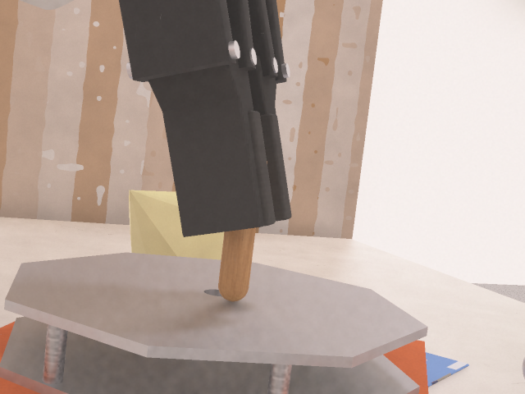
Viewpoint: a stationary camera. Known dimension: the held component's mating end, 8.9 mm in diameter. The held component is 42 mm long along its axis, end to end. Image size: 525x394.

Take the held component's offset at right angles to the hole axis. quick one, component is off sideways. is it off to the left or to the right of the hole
to the right
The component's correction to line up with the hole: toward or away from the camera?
Away
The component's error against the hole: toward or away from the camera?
Toward
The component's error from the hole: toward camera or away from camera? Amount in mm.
Toward camera, 9 mm.
